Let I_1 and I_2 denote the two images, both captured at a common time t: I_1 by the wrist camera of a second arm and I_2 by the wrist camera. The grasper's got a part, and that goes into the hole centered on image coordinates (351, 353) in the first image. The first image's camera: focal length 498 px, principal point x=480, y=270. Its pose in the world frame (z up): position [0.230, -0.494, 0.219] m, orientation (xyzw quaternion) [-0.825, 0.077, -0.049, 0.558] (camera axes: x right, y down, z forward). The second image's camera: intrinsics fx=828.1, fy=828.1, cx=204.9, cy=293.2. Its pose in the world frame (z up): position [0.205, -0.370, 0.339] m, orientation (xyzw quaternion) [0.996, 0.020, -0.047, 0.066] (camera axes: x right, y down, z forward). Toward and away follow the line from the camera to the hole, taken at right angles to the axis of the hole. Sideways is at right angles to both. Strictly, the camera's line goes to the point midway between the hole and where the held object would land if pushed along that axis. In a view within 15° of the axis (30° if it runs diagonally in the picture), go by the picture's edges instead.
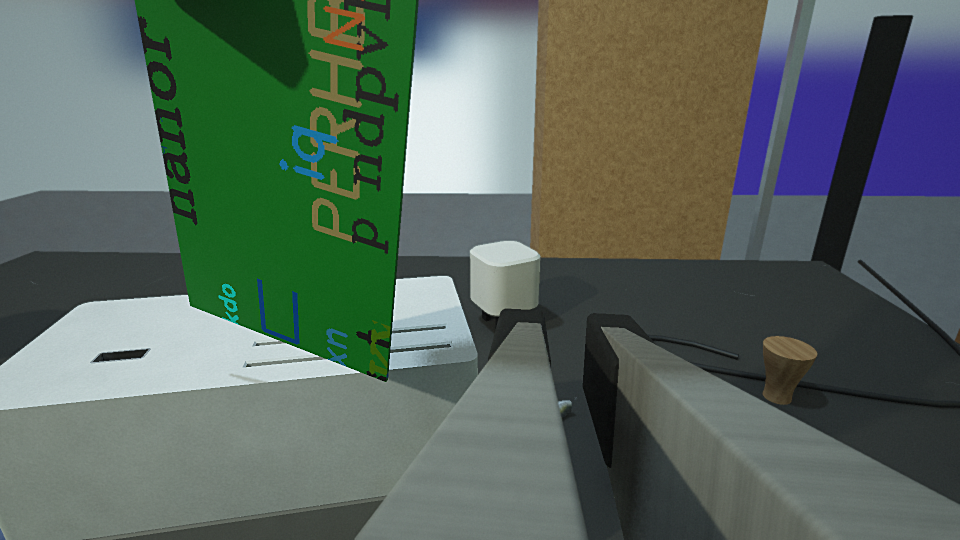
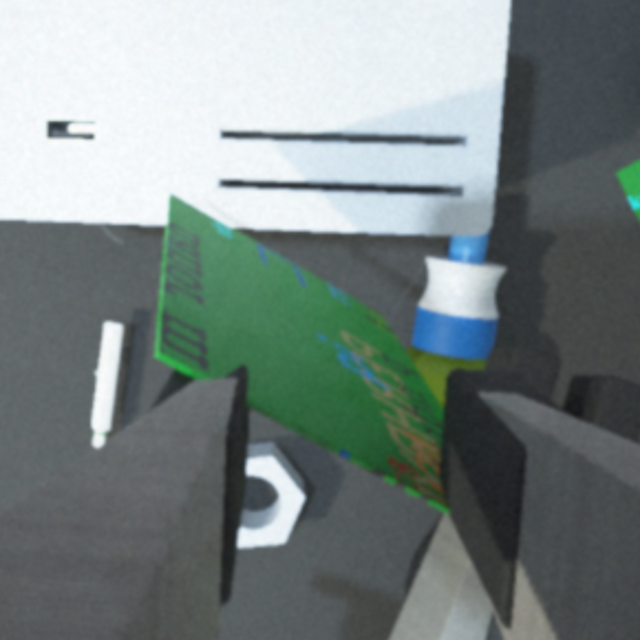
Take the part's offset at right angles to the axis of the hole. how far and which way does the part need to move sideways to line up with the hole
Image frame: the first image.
15.6 mm right
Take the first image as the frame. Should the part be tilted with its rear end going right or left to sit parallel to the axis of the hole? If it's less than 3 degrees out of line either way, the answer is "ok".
left
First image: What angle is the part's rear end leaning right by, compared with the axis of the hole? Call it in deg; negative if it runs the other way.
5
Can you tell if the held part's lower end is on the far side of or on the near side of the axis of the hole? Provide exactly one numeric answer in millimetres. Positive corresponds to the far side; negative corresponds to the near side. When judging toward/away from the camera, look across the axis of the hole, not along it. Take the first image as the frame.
-12.7
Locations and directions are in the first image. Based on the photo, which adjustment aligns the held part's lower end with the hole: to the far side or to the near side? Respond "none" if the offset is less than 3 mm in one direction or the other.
far side
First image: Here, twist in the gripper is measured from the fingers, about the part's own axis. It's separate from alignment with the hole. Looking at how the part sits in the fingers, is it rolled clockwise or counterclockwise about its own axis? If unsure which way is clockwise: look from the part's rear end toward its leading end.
clockwise
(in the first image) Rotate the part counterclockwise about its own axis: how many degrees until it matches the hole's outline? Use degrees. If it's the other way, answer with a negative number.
29
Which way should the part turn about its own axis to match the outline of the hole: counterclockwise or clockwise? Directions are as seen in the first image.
counterclockwise
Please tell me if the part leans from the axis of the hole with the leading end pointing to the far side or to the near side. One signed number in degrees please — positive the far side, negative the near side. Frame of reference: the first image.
12
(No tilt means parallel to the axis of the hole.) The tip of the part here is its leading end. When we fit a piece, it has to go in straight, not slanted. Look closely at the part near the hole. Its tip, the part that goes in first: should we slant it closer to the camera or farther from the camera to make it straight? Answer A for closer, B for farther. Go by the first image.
A
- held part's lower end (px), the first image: x=284, y=341
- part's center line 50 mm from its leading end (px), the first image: x=271, y=132
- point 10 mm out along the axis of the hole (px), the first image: x=347, y=321
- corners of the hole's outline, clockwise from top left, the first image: x=247, y=361, x=449, y=342, x=450, y=346, x=245, y=366
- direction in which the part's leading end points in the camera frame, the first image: [-0.15, 0.84, 0.52]
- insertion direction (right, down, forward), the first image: [0.00, 0.93, 0.37]
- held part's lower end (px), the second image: x=278, y=256
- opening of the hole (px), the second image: x=339, y=187
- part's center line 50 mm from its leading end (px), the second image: x=312, y=344
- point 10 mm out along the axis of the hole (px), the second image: x=342, y=187
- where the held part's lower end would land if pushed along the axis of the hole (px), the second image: x=278, y=251
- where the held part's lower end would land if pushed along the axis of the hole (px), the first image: x=293, y=391
